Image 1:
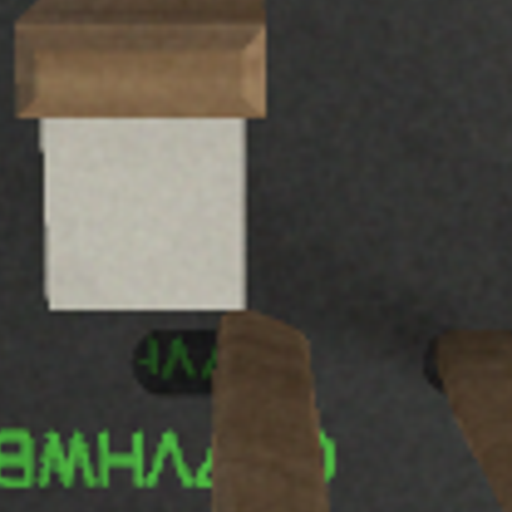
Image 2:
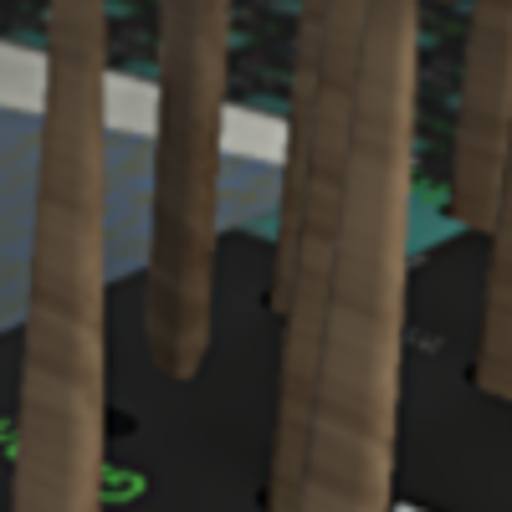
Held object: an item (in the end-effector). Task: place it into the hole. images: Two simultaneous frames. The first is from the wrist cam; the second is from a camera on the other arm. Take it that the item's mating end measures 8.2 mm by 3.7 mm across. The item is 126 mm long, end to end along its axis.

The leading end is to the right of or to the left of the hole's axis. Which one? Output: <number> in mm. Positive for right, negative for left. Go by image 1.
6.5
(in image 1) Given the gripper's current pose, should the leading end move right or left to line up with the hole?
left
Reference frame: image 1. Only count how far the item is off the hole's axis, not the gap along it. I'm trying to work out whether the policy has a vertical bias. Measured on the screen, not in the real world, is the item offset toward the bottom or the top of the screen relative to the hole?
Top
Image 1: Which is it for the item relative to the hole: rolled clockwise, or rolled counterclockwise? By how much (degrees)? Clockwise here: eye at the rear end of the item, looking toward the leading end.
clockwise, 20 degrees
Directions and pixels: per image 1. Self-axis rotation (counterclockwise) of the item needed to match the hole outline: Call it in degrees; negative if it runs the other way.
20
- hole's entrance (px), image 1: (190, 363)
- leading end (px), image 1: (262, 327)
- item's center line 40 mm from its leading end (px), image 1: (268, 468)
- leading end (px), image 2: (173, 369)
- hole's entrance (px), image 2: (89, 416)
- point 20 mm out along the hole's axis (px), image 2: (99, 232)
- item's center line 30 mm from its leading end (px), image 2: (191, 83)
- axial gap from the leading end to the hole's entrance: 5.8 mm
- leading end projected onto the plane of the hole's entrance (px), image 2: (169, 421)
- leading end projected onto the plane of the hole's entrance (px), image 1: (261, 311)
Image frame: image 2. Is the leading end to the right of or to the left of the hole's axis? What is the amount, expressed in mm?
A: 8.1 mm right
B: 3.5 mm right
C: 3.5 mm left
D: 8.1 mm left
A
